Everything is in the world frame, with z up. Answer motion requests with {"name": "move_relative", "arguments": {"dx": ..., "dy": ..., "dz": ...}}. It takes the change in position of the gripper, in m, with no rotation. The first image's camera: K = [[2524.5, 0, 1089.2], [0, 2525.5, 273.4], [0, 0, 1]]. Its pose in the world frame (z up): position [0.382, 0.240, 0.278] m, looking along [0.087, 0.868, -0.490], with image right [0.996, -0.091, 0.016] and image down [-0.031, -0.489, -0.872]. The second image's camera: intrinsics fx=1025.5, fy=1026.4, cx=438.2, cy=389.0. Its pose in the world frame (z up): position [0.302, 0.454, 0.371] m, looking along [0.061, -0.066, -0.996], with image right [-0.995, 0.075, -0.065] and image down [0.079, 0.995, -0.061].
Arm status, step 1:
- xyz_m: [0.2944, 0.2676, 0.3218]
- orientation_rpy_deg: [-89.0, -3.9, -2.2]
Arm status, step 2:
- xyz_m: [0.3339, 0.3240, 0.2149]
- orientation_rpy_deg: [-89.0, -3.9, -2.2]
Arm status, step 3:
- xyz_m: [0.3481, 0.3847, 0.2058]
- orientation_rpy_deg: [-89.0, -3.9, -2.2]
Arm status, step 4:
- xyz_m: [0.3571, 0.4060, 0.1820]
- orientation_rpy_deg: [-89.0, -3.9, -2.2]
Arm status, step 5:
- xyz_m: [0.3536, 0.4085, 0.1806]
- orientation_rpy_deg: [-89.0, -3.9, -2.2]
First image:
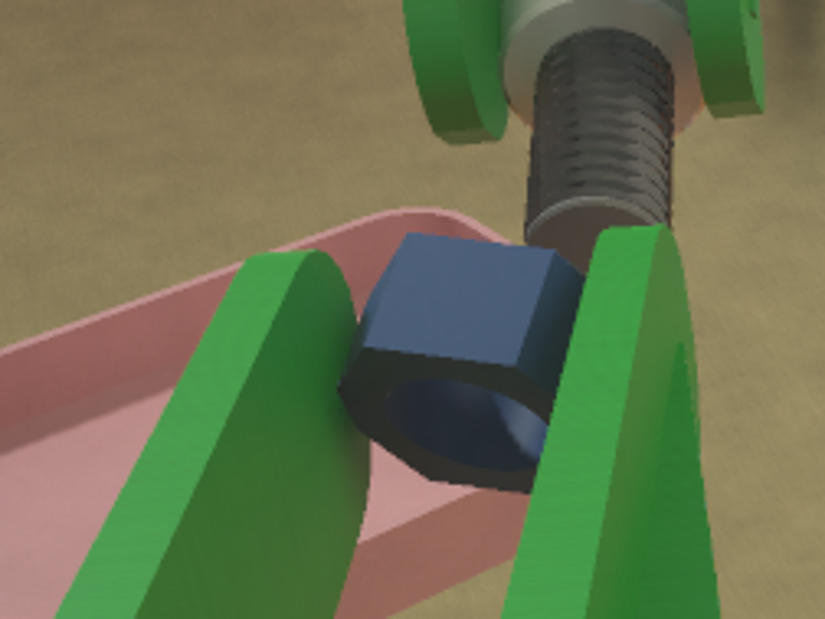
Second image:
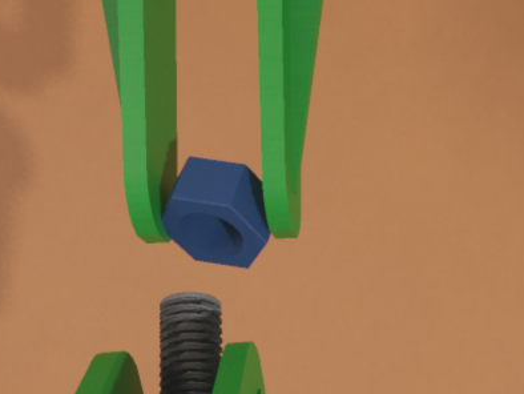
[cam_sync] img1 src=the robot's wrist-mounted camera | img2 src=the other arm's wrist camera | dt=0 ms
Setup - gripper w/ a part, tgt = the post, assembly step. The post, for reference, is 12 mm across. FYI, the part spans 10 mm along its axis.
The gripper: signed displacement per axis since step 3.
[0.0055, 0.0238, -0.0252]
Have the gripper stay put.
{"name": "move_relative", "arguments": {"dx": 0.0000, "dy": 0.0000, "dz": 0.0000}}
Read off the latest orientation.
[-89.0, -3.9, -2.2]
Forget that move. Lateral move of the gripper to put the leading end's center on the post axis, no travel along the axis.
{"name": "move_relative", "arguments": {"dx": 0.0056, "dy": 0.0014, "dz": -0.0049}}
